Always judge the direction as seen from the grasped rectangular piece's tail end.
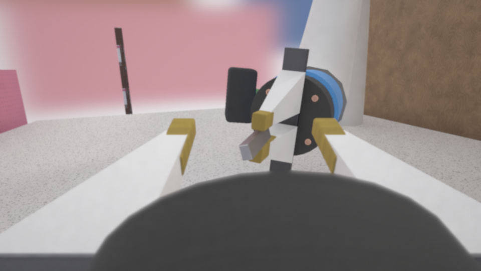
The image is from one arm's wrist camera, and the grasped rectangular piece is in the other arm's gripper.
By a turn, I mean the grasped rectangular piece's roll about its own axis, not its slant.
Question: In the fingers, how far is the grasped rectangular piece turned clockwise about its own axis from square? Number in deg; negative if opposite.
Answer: +19.8

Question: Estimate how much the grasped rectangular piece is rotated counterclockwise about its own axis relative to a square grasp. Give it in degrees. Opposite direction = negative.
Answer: -19.8
